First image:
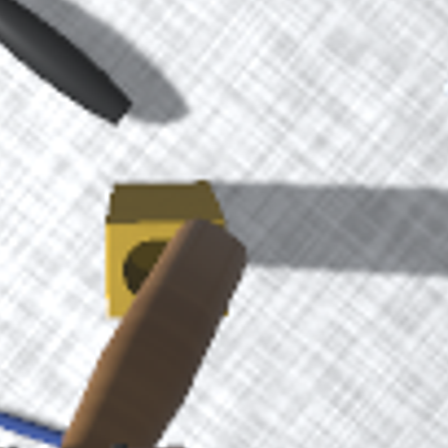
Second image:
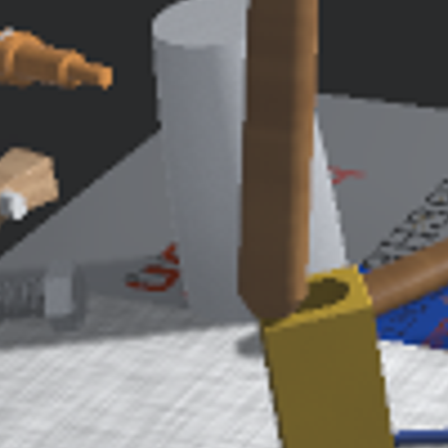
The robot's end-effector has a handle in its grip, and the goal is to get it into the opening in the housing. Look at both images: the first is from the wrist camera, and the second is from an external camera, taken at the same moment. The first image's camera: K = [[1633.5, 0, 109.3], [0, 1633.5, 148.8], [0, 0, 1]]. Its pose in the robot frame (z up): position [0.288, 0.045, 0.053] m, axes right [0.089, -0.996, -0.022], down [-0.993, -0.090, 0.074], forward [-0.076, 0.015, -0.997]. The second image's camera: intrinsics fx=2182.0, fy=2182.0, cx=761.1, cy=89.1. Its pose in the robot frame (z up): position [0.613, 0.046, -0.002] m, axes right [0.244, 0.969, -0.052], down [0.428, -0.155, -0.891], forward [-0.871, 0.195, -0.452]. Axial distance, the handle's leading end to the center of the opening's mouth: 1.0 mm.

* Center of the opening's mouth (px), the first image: [166, 270]
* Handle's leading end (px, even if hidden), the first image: [214, 243]
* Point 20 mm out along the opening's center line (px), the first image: [167, 289]
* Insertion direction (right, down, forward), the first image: [0.02, -0.07, 1.00]
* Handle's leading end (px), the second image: [271, 313]
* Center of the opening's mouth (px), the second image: [311, 295]
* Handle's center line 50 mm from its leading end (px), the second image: [281, 52]
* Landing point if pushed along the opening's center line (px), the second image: [271, 317]
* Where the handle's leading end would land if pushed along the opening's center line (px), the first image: [214, 242]
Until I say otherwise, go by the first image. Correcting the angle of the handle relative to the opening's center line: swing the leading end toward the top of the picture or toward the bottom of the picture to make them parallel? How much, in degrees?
Down, 11°
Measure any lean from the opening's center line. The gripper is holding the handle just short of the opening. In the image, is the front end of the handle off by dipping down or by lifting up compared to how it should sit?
up
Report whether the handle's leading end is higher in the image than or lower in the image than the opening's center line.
Higher
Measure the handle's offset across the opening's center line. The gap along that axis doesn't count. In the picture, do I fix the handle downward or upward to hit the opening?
Fix it downward in the picture.
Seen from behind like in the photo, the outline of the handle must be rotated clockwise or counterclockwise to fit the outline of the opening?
counterclockwise
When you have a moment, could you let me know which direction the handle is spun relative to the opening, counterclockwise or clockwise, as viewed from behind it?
Clockwise
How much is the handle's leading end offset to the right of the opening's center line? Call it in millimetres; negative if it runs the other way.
8.1
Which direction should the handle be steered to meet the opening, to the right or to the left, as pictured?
It should be steered to the left.
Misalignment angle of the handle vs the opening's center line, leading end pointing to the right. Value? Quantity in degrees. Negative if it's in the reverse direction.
12
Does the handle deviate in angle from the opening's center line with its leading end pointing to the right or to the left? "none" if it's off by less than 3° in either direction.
Right
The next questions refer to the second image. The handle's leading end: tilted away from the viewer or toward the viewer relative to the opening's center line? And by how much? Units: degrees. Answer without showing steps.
Toward, 12°
